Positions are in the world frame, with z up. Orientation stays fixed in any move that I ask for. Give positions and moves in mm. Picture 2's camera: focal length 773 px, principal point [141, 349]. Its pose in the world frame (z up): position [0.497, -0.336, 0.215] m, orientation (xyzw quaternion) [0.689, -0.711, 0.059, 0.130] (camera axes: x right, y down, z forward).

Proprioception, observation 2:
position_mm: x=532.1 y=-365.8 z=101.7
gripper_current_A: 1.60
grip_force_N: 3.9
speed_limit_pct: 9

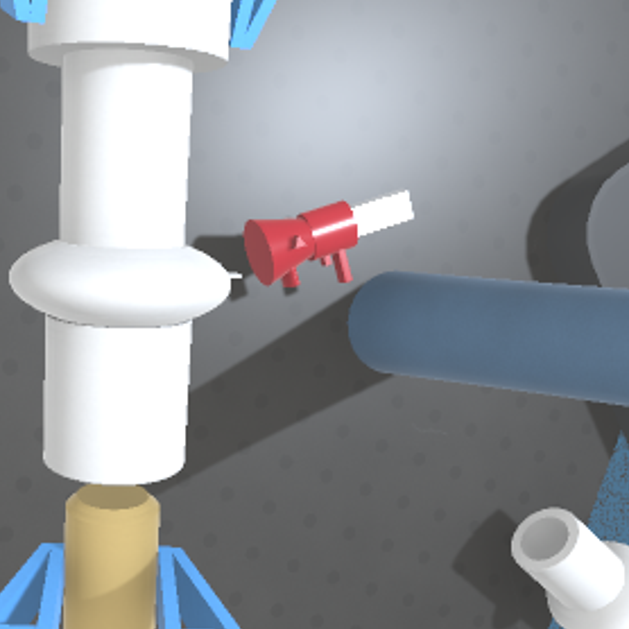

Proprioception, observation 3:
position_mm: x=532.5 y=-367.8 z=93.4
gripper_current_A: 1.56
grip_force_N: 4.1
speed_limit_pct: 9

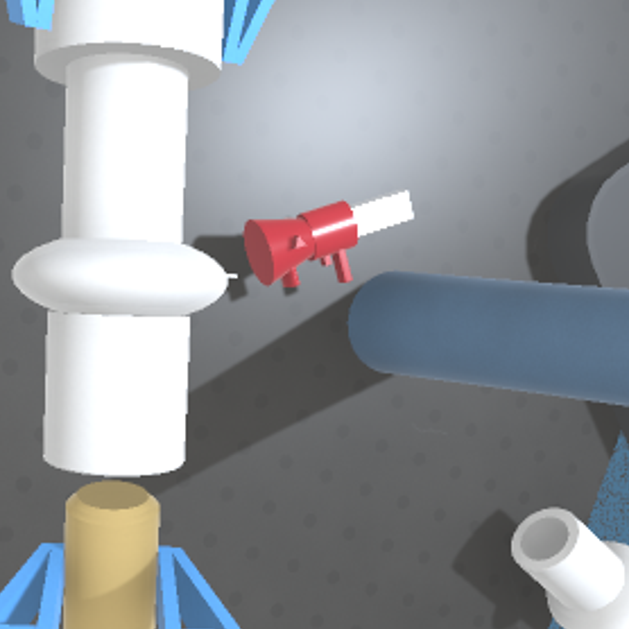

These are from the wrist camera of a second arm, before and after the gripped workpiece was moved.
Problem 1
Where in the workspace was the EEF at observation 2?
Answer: x=532.1 y=-365.8 z=101.7

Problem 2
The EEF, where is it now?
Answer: x=532.5 y=-367.8 z=93.4

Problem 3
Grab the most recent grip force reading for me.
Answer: 4.1 N
